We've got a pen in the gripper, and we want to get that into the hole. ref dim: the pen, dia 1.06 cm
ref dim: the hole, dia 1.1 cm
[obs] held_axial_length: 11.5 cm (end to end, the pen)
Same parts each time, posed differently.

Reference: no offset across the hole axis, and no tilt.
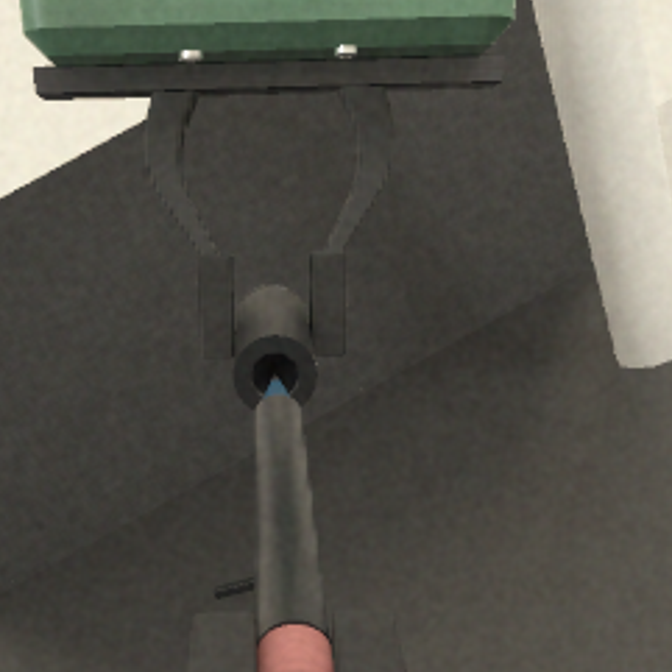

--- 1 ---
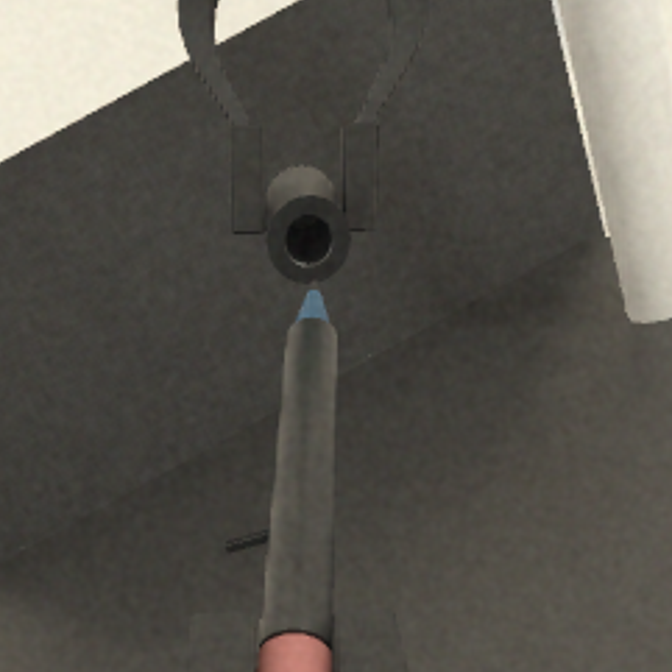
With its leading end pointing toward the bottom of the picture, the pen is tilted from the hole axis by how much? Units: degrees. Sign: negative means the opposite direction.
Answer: -13
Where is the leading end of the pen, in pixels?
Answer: [314, 282]
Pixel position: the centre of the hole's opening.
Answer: [308, 241]
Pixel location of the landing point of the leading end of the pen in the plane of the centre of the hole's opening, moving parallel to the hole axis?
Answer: [308, 256]

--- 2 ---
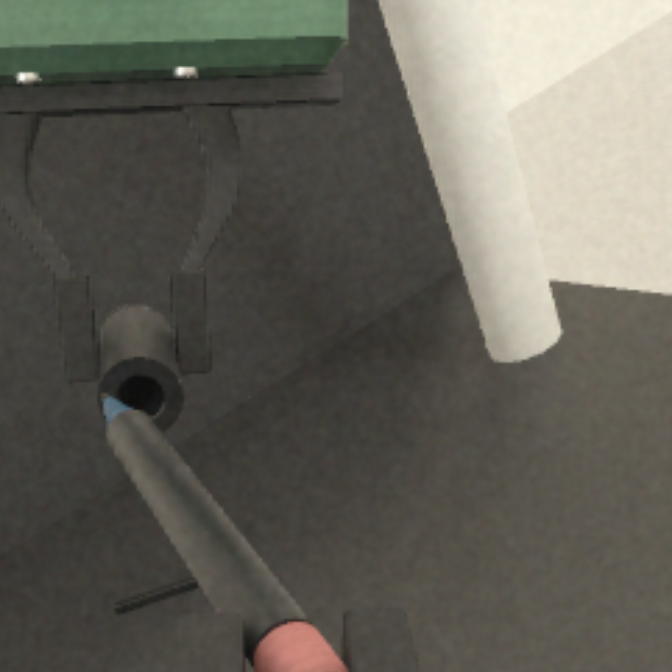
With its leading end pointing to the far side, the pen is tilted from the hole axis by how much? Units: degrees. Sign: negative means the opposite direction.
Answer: +1
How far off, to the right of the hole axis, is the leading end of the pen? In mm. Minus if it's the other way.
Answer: -8.7
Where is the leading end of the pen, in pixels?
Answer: [103, 395]
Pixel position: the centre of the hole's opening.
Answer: [141, 398]
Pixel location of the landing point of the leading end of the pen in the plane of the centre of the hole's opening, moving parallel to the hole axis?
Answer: [103, 390]

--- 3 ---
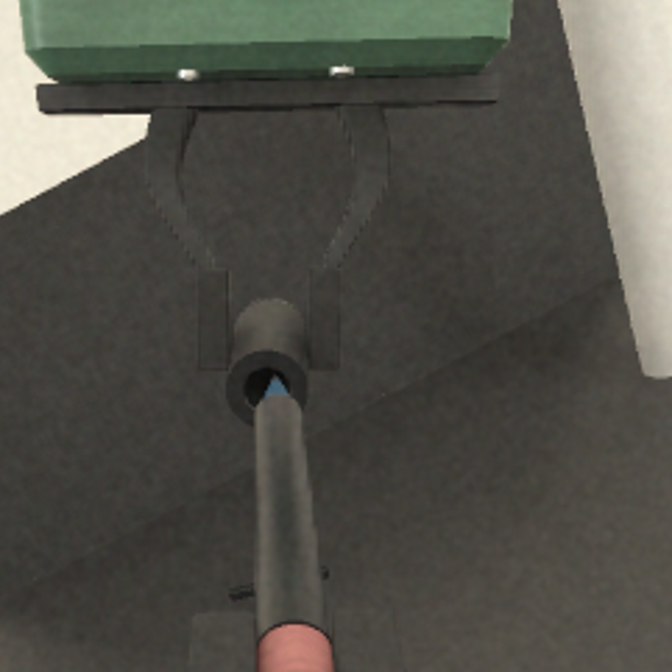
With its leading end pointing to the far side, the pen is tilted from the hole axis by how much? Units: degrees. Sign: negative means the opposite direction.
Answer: 0
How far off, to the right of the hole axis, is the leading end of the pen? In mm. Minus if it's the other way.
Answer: +1.8
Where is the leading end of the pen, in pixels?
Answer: [275, 377]
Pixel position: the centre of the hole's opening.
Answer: [267, 390]
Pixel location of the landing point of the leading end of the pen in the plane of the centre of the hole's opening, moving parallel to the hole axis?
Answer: [275, 376]

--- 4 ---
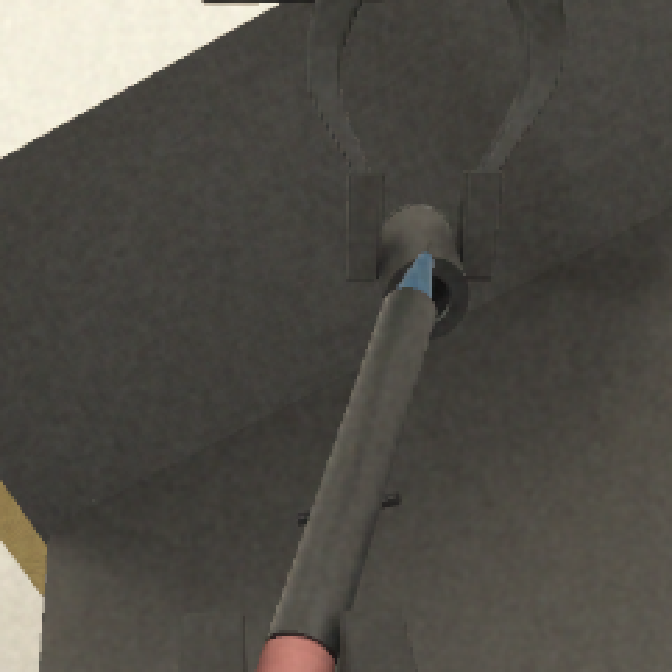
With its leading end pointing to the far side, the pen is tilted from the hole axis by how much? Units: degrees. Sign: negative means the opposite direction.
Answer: -9
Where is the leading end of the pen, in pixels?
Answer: [430, 243]
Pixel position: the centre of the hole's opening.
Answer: [426, 300]
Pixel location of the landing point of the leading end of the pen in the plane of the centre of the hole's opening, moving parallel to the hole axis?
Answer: [423, 217]
